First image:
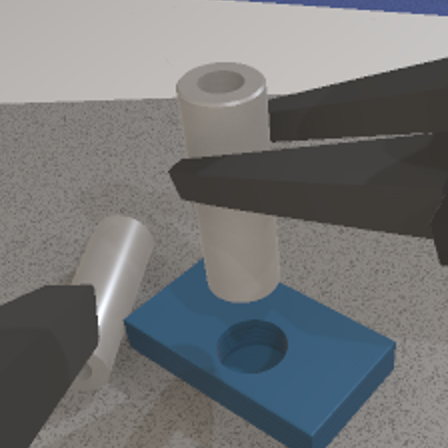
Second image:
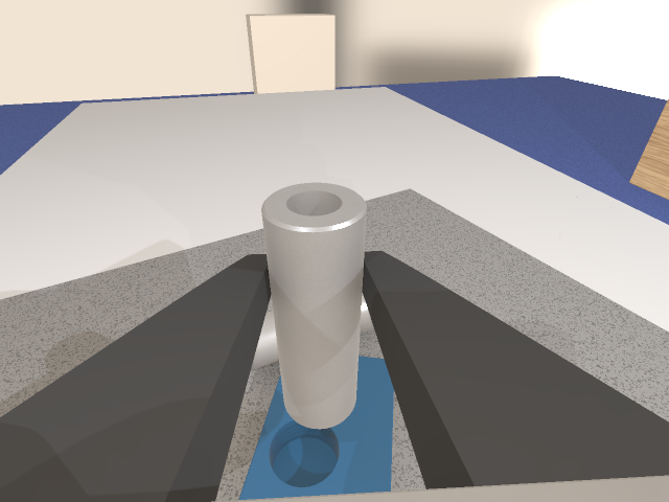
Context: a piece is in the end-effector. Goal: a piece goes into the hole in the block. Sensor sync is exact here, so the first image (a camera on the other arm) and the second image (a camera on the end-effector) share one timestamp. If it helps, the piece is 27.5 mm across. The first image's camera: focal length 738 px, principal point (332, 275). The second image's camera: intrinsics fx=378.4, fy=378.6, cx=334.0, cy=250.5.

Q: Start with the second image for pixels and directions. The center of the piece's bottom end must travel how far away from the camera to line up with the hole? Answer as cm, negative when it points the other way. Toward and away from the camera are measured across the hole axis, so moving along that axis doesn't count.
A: -0.45
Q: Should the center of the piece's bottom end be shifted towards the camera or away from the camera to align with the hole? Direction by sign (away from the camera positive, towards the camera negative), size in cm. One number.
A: -0.45
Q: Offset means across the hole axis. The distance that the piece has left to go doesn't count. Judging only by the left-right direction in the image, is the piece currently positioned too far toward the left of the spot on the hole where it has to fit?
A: No
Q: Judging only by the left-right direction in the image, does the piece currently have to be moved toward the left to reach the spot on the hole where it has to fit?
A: Yes
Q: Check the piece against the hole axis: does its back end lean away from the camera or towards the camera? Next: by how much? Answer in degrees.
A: 0°
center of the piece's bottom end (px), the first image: (244, 277)
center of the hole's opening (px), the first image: (252, 345)
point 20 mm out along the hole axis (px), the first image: (247, 310)
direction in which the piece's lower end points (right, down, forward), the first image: [0.01, 0.74, 0.68]
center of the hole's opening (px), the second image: (304, 449)
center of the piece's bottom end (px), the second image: (320, 394)
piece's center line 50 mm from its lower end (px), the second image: (317, 293)
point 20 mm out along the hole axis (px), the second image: (302, 421)
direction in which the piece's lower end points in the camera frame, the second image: [0.00, 0.83, 0.56]
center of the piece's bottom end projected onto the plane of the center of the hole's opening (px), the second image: (321, 437)
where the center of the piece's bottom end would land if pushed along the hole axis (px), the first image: (250, 330)
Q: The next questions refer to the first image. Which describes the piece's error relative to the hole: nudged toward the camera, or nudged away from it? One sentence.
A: It's nudged away from the camera.
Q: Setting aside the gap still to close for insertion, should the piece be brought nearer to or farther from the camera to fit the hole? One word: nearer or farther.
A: nearer
